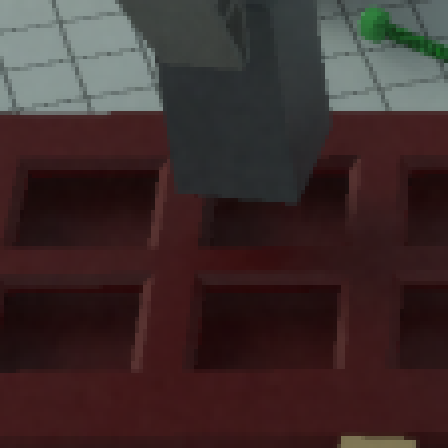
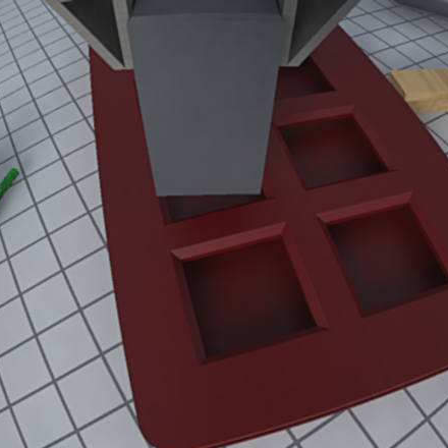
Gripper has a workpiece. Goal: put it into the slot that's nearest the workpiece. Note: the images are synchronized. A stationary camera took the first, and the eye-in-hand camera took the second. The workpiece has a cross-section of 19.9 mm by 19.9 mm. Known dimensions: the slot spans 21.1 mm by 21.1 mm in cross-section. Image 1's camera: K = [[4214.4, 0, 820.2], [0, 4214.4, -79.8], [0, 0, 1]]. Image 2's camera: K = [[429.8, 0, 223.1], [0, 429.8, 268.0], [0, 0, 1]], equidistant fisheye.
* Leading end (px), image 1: [255, 162]
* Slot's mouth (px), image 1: [280, 200]
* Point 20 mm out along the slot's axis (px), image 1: [275, 98]
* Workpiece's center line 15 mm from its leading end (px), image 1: [244, 88]
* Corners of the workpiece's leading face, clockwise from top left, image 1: [217, 121], [327, 130], [295, 204], [183, 194]
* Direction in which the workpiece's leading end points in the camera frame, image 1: [0.04, 0.80, 0.59]
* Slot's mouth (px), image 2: [207, 169]
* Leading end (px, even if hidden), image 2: [207, 157]
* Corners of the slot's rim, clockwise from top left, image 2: [154, 149], [239, 129], [266, 193], [170, 217]
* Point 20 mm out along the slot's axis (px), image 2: [197, 101]
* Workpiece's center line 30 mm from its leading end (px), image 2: [205, 35]
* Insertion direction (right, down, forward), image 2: [0.06, 0.48, 0.88]
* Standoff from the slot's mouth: 7.6 mm
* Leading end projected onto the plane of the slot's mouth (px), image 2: [210, 181]
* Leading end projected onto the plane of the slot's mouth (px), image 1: [258, 200]
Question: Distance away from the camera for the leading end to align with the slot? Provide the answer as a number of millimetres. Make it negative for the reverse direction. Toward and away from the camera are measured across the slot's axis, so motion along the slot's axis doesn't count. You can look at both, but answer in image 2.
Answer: 3.5
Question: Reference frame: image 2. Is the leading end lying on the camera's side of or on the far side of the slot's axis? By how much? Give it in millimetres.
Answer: Camera's side, 3.5 mm
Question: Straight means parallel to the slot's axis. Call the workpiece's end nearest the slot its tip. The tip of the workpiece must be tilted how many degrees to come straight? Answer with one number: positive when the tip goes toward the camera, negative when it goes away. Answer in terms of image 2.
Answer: +3°
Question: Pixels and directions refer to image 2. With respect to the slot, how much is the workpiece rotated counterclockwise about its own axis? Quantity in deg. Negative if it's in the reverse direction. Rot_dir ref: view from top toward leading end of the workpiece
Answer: -13
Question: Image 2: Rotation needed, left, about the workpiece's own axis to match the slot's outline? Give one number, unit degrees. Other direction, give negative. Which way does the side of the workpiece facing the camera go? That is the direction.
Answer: -13
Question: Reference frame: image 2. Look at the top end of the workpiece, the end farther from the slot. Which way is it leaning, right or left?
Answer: Right
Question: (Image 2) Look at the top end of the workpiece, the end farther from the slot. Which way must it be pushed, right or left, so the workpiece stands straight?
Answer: Left
